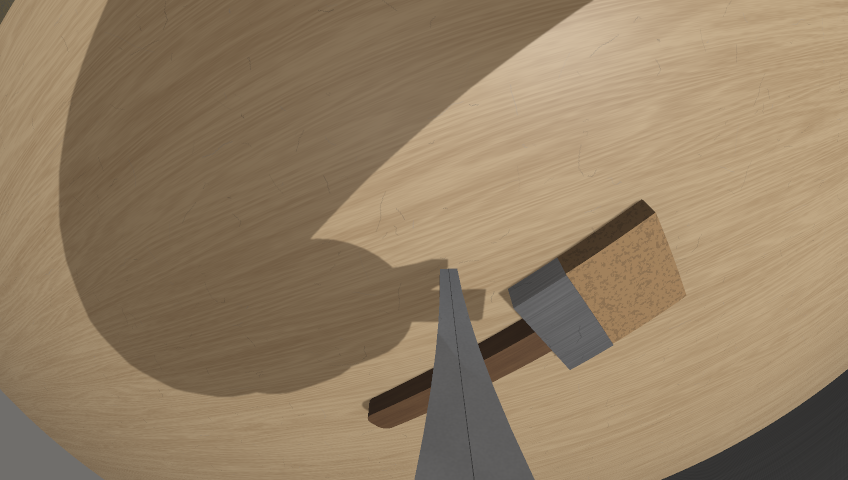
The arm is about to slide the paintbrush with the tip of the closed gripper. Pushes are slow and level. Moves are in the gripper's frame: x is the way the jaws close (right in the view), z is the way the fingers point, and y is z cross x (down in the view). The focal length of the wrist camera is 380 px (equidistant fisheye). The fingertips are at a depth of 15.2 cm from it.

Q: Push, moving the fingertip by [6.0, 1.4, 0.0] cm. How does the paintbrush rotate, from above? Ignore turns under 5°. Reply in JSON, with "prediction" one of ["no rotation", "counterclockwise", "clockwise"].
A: {"prediction": "clockwise"}

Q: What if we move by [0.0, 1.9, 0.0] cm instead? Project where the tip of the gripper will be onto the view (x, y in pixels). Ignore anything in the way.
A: [446, 312]

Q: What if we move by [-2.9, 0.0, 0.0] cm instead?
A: [376, 278]
